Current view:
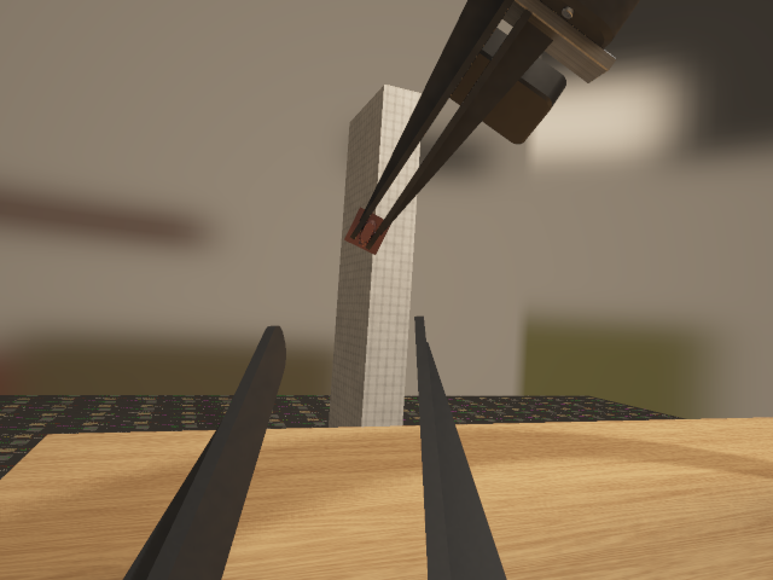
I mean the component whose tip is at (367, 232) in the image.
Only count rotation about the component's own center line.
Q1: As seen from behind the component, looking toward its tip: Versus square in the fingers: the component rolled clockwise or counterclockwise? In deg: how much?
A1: 7.6 deg clockwise
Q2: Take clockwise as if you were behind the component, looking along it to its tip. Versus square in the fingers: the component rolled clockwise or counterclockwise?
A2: clockwise
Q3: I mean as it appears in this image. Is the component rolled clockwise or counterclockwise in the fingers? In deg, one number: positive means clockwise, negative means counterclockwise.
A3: -7.6
